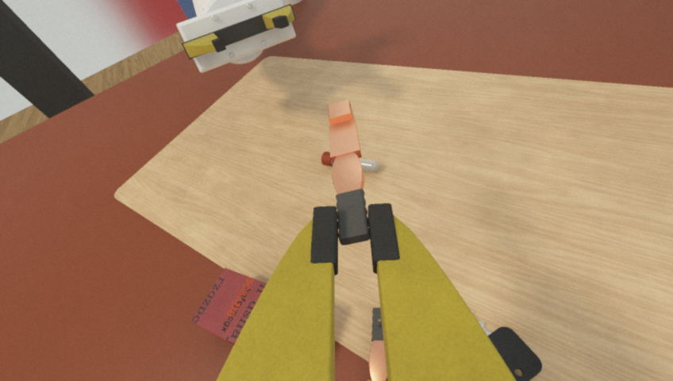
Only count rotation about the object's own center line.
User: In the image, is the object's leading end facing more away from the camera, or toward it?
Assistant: away
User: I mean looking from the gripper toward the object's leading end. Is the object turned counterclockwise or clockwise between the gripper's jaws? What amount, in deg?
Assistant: 12° counterclockwise
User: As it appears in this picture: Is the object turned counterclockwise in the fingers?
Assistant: yes
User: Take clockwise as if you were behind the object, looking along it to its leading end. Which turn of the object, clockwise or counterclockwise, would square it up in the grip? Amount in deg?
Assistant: 12° clockwise
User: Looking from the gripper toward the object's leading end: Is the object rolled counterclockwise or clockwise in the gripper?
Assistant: counterclockwise
